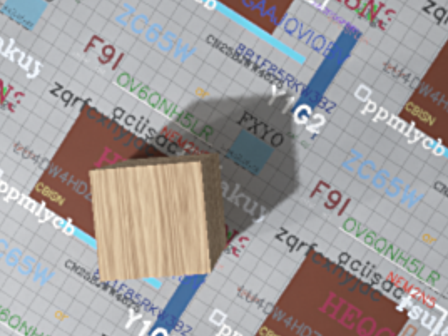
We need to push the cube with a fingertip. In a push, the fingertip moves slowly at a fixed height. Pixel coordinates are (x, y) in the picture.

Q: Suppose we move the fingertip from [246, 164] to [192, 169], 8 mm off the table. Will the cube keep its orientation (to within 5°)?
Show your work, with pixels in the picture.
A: In the picture, it goes mostly left.
The center of mass is at [164, 211]. Projected to the push's height, it's at [173, 204].
The push's line passes above the center of mass.
Pushing left, above the center of mass, turns it counterclockwise.
Answer: No
